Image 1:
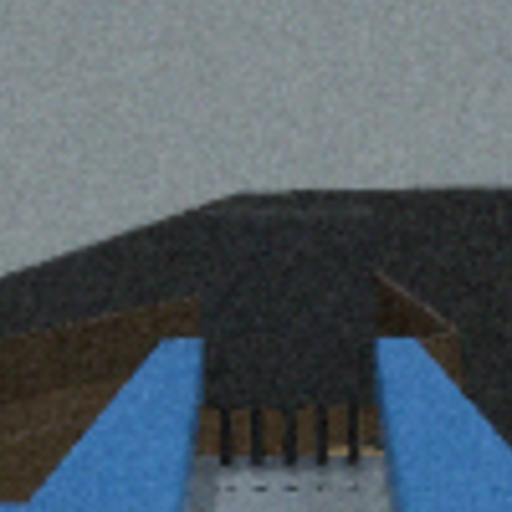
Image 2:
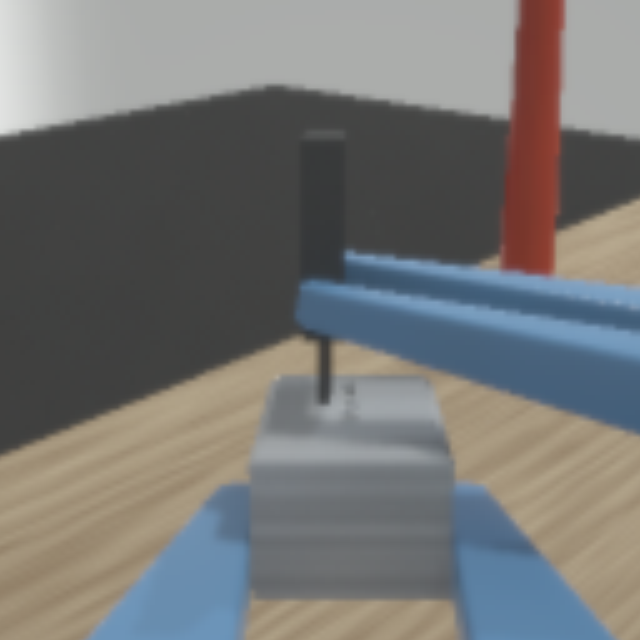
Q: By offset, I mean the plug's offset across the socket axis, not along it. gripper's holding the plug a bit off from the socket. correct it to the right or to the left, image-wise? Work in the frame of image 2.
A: to the right

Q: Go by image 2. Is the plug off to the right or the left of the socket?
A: It's off to the left.

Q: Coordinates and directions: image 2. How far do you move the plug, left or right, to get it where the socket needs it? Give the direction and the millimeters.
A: 2.6 mm right
